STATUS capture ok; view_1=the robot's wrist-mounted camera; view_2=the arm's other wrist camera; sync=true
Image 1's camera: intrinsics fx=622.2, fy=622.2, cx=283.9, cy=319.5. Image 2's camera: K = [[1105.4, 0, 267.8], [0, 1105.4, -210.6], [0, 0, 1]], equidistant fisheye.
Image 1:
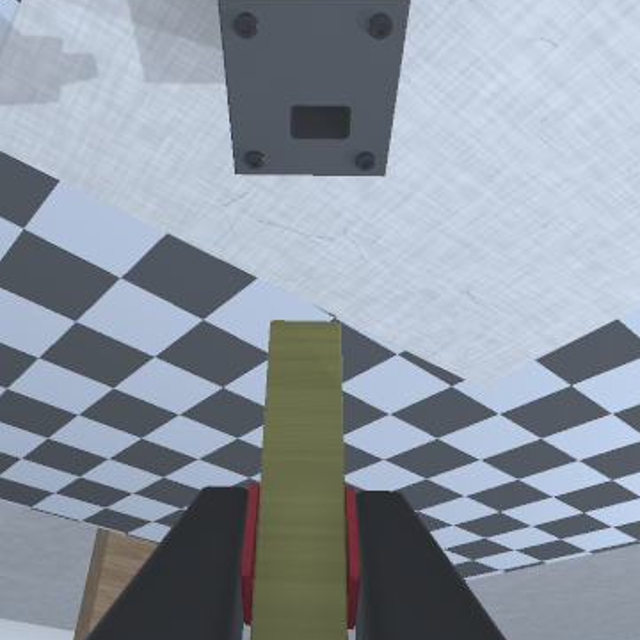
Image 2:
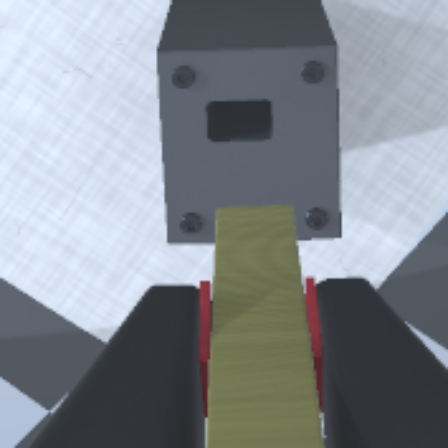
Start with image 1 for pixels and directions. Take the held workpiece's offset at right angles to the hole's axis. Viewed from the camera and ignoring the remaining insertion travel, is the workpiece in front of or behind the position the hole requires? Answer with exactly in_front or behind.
behind
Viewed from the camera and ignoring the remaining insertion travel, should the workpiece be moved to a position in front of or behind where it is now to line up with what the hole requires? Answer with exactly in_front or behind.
in_front
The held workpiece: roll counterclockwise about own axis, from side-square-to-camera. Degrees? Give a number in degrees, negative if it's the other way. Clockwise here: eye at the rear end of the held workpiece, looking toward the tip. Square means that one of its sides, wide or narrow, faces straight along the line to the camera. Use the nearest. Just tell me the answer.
0
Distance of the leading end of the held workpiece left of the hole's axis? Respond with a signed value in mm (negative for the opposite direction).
2
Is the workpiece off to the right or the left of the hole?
It's off to the left.
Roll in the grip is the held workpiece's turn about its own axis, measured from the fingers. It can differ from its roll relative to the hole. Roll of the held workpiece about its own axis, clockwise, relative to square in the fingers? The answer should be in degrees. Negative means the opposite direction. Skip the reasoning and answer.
0
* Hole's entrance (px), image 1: (319, 123)
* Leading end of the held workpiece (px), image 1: (305, 331)
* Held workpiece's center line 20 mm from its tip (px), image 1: (303, 433)
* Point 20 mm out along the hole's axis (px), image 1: (319, 179)
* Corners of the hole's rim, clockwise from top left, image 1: (289, 106), (351, 106), (348, 139), (289, 139)
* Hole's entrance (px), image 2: (240, 121)
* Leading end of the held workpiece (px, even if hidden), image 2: (255, 225)
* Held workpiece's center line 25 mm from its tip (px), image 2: (258, 293)
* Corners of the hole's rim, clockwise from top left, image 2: (206, 102), (272, 99), (273, 139), (208, 142)
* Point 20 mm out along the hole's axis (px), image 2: (240, 151)
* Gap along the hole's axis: 60 mm
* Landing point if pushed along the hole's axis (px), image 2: (250, 116)
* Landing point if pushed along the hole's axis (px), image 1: (309, 127)
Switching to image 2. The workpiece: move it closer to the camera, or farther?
Farther
